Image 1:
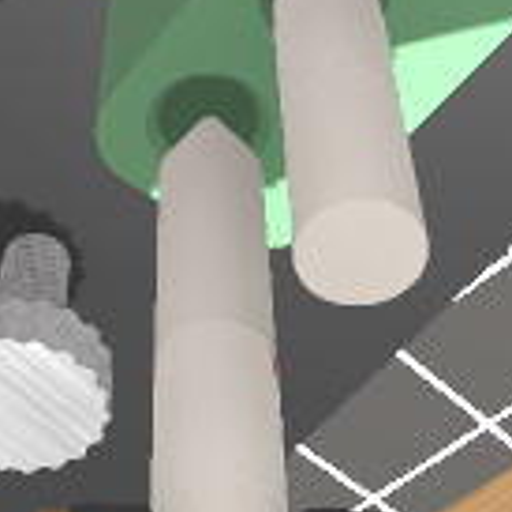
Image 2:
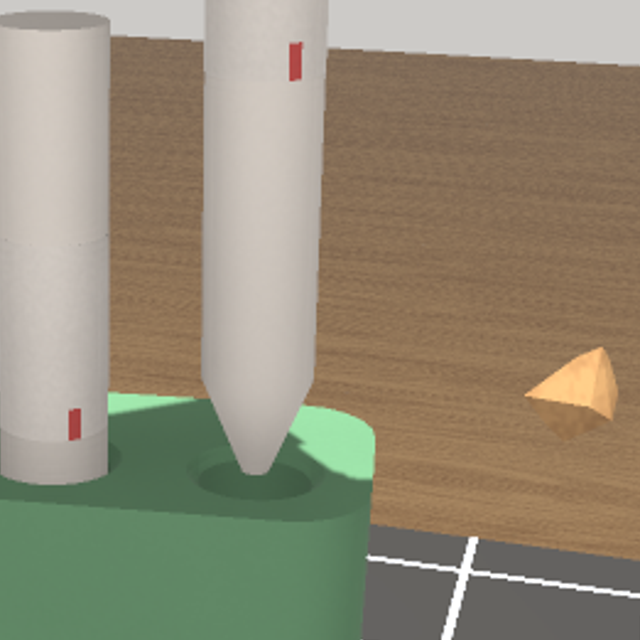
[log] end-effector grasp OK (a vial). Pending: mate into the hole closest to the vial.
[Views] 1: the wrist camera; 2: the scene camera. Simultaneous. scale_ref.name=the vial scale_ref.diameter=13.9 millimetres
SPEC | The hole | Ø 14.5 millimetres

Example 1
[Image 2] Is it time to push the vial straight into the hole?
Yes. It's lined up and straight, so guide it straight in.
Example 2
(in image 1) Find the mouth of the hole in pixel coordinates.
(208, 126)
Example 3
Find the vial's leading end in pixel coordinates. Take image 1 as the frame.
(209, 127)
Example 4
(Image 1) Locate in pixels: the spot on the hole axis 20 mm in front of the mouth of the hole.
(209, 211)
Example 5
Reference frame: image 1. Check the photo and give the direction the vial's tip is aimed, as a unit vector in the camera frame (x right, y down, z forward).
[-0.01, -0.68, 0.73]
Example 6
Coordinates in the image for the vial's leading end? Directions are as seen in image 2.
(255, 469)
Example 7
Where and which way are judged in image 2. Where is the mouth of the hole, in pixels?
(255, 471)
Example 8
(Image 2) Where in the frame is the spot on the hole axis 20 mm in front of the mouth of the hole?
(261, 320)
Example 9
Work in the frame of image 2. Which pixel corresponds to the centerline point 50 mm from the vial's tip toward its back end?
(264, 68)
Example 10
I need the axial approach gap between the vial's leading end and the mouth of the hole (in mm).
0 mm
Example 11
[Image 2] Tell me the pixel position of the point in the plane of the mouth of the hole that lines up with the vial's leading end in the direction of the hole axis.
(255, 470)
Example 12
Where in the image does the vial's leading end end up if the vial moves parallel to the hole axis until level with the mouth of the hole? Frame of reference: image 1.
(209, 126)
